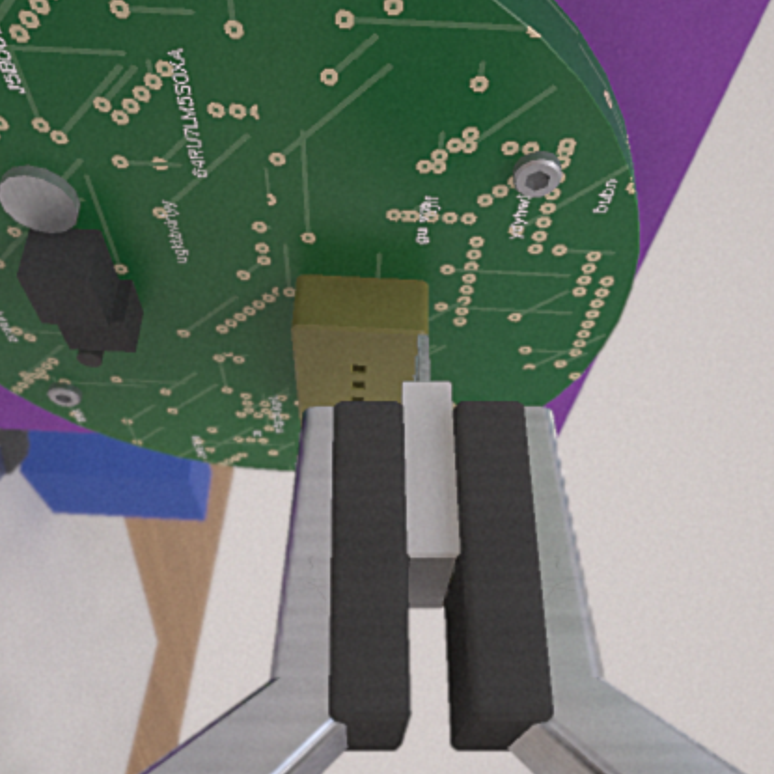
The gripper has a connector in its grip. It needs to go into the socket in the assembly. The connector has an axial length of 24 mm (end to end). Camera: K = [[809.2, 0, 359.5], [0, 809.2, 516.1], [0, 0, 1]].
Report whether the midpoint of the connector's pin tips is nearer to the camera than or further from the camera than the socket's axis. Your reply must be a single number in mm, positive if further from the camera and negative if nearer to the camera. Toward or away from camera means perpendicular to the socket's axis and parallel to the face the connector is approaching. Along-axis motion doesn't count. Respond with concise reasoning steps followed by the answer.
Tip at [419, 368], socket at [357, 393]
Gap along the axis ≈ 6.7 mm
Pushed straight in, it lands at [420, 316]
Its miss has a component of 78.6 px nearer to the camera
Scale that way ≈ 5.01 px/mm
Offset = 78.6 / 5.01 = 15.7 mm
=> -15.7

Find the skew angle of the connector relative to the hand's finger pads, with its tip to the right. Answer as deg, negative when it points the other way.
0

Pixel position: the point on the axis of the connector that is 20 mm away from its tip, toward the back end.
[425, 544]

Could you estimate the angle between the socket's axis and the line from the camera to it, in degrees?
57°
